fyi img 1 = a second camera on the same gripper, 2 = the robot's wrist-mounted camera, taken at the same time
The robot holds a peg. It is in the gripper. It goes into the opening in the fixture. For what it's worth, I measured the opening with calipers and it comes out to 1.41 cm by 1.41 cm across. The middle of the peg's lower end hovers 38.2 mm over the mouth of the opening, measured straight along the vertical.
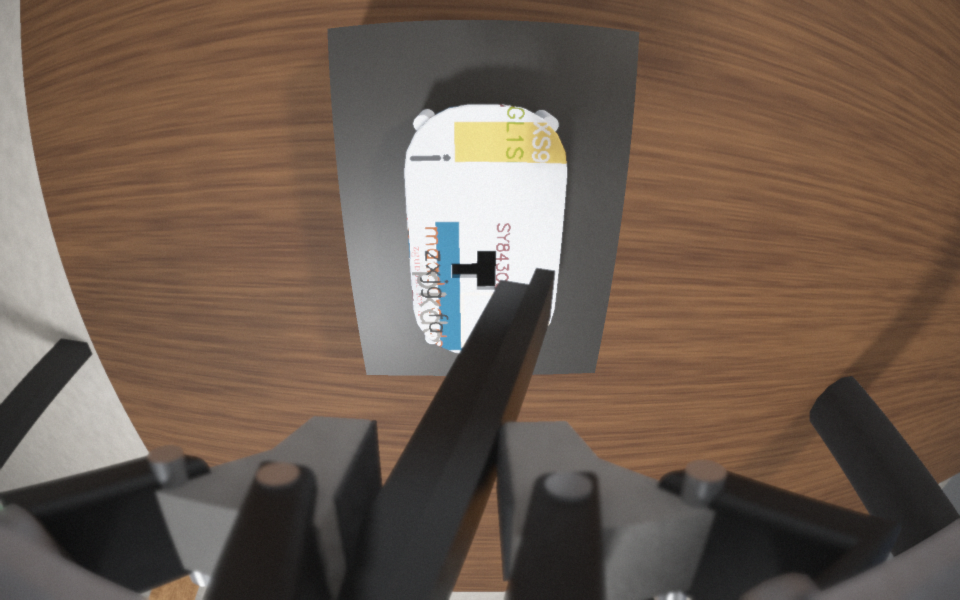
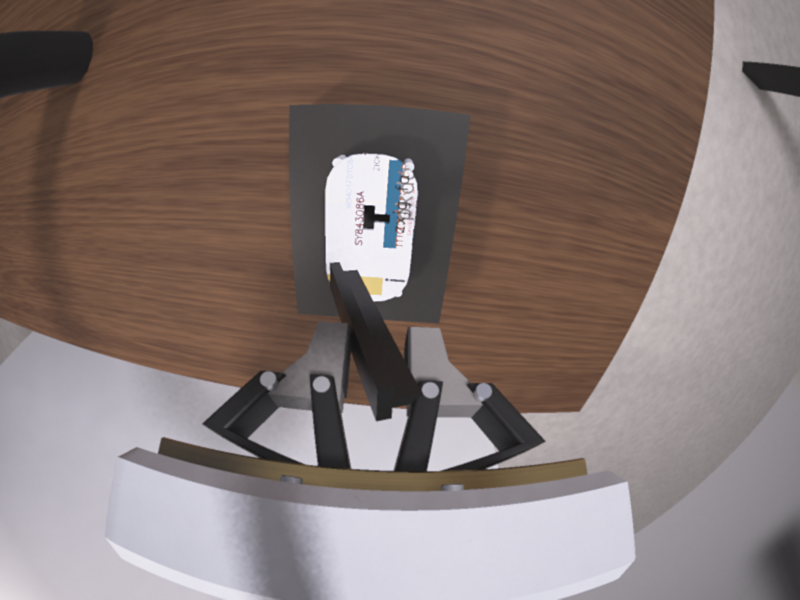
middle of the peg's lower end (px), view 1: (526, 290)
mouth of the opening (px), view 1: (473, 270)
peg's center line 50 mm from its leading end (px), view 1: (448, 463)
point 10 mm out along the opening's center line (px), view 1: (474, 286)
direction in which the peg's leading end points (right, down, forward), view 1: [0.31, -0.49, 0.81]
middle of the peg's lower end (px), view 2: (343, 274)
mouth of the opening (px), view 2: (376, 218)
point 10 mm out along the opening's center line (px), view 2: (375, 224)
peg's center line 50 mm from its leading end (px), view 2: (372, 342)
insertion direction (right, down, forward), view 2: [0.00, -0.52, 0.85]
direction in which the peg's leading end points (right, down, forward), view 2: [-0.33, -0.50, 0.80]
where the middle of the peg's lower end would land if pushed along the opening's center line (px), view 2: (354, 242)
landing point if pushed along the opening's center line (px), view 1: (511, 227)
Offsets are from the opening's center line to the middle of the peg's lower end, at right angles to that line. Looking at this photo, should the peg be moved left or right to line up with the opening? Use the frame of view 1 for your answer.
It should be moved left.
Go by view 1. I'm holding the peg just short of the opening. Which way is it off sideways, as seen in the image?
Right.
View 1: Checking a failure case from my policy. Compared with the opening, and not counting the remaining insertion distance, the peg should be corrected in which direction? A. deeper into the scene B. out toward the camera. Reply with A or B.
A
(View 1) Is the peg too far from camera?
No
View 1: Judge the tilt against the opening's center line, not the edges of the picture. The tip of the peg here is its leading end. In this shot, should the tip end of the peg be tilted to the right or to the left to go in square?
It should be tilted to the left.
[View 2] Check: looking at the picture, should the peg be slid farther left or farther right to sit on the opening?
Farther right
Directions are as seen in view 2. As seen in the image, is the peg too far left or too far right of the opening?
Too far left
